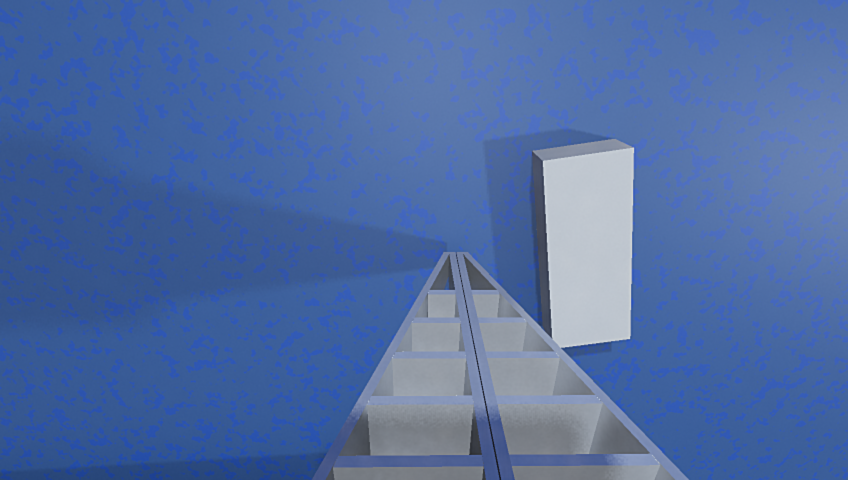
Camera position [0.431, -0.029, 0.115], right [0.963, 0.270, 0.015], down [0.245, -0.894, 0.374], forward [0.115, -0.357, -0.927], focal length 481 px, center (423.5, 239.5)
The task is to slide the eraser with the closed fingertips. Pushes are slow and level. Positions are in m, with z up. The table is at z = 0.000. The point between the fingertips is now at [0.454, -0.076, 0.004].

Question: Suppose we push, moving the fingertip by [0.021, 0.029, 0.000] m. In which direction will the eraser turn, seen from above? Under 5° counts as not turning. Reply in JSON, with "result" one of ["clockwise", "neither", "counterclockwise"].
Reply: {"result": "clockwise"}
